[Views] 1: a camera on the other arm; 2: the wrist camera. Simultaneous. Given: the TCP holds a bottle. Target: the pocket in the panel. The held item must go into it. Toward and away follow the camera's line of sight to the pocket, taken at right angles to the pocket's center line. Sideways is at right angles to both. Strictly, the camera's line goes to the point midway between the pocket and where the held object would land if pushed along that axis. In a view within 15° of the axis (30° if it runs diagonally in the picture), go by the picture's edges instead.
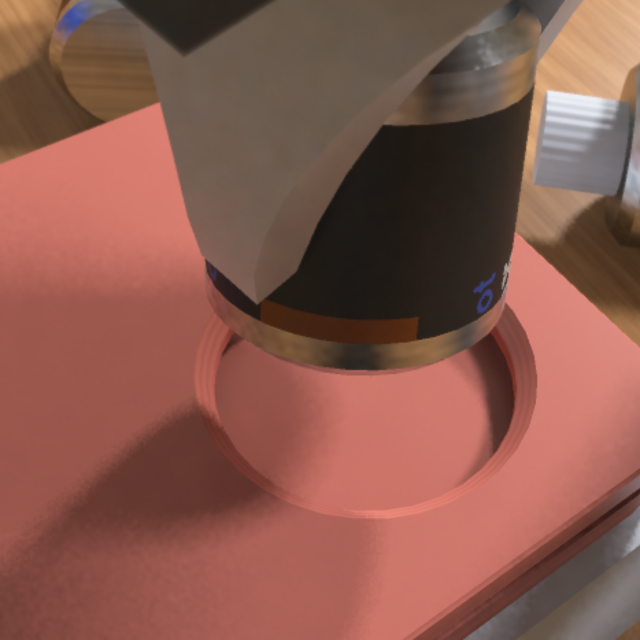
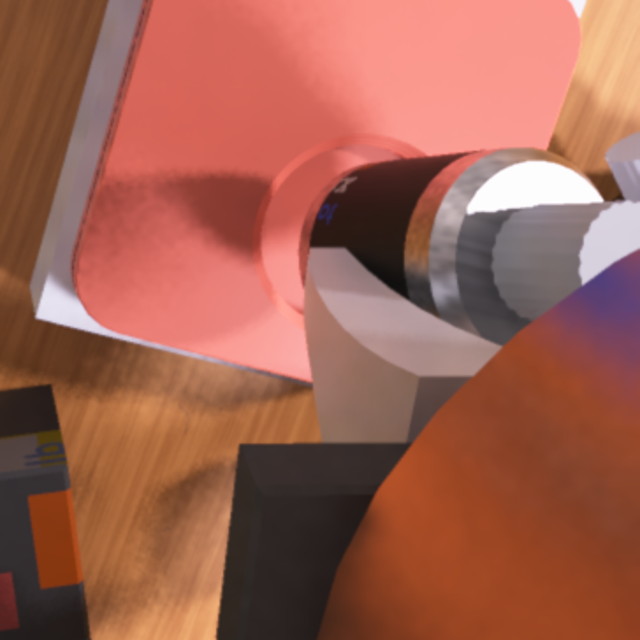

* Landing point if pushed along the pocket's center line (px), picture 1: [348, 383]
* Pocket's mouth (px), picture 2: [358, 239]

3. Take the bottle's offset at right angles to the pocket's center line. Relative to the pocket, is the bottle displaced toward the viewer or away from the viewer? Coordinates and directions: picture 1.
Toward the viewer

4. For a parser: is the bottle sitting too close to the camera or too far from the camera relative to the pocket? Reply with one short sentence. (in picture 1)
It is too close to the camera.
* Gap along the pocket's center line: 13.0 mm
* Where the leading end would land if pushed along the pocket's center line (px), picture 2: [340, 239]
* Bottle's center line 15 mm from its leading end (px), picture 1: [366, 158]
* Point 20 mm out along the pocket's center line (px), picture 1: [380, 232]
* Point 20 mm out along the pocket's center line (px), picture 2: [413, 266]
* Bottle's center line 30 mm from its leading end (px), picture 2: [532, 262]
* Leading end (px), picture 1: [355, 299]
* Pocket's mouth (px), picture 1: [368, 365]

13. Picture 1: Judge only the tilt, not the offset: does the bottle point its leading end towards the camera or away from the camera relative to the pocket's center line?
Towards

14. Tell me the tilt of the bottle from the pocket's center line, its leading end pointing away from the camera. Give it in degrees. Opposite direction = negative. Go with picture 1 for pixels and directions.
-17
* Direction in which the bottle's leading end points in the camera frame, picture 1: [-0.10, 0.91, 0.40]
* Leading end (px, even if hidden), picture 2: [372, 255]

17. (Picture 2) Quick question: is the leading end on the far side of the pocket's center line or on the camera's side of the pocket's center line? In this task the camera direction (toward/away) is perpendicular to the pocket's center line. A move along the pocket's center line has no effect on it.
Camera's side

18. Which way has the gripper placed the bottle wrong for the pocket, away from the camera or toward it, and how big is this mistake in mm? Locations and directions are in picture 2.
Toward the camera, 2.8 mm.
